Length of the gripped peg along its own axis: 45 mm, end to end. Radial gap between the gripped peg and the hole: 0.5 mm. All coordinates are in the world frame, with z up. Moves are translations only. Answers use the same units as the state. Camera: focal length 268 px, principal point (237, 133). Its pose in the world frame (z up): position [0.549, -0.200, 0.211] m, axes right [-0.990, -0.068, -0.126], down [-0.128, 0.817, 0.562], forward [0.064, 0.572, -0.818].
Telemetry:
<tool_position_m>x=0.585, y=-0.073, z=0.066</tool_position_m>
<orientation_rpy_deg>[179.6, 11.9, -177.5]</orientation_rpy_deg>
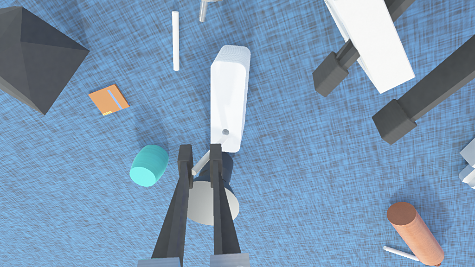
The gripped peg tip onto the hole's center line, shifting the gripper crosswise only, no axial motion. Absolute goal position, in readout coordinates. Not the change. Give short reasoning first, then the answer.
Now at x=0.585, y=-0.073, z=0.066
Move by x=0.000, y=-0.003, z=0.000
x: 0.585 + 0.000 = 0.585
y: -0.073 - 0.003 = -0.076
z: 0.066 + 0.000 = 0.066
Answer: x=0.585, y=-0.076, z=0.066
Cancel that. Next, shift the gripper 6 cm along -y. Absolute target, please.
x=0.585, y=-0.133, z=0.066
